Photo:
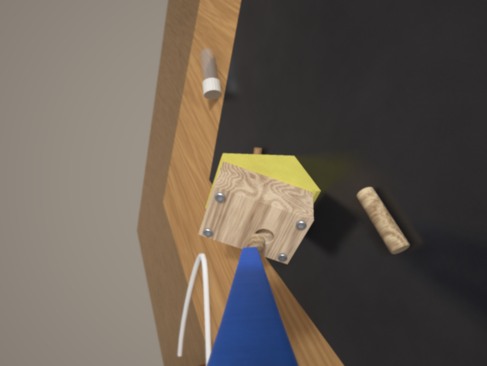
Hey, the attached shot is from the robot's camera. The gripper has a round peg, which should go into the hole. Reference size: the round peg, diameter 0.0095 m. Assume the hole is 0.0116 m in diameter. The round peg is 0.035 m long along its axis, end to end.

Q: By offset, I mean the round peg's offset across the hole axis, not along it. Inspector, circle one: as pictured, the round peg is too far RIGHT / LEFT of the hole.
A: Left
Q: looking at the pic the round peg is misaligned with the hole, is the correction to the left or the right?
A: to the right
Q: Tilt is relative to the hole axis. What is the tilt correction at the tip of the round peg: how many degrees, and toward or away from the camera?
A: 12° toward the camera
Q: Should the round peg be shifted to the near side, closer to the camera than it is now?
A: No
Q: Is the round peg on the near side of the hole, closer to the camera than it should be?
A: Yes
